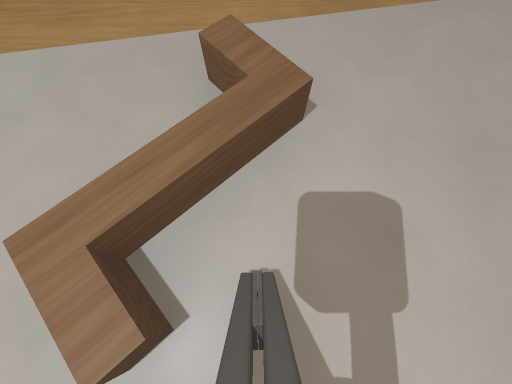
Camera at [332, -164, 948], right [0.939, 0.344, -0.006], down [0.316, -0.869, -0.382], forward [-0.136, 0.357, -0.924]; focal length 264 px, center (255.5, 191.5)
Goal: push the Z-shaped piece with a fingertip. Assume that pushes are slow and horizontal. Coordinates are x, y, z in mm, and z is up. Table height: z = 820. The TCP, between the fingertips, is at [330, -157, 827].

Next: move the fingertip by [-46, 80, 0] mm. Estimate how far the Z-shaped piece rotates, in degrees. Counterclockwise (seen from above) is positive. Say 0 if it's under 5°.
20

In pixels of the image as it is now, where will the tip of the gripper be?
[229, 112]

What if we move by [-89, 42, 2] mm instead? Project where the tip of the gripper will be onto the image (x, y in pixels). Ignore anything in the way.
[125, 142]
